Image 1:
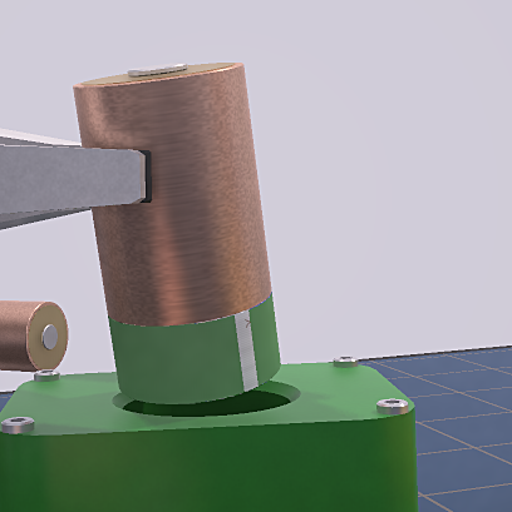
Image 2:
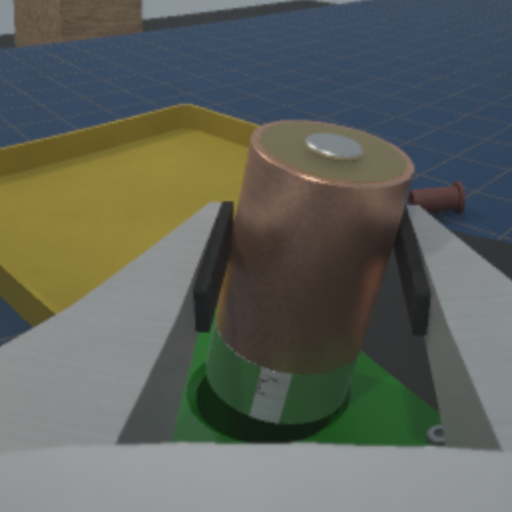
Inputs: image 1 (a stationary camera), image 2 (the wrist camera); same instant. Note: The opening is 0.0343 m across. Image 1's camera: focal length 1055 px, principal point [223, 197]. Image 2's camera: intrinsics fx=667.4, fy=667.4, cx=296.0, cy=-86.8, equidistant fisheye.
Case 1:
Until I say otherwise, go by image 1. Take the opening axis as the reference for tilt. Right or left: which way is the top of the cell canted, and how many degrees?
Left, 5 degrees

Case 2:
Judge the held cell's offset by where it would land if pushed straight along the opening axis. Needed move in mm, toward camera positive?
-1.6 mm

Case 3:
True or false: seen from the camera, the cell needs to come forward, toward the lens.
False

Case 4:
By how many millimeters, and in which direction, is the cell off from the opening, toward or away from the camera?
1.6 mm toward the camera

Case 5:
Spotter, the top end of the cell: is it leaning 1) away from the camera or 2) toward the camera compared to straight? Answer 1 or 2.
2

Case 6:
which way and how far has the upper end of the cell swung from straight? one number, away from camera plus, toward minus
-9°

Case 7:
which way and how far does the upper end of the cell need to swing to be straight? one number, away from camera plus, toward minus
+9°

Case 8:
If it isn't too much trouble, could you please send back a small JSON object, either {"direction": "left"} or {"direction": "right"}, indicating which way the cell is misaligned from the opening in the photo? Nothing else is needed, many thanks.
{"direction": "left"}
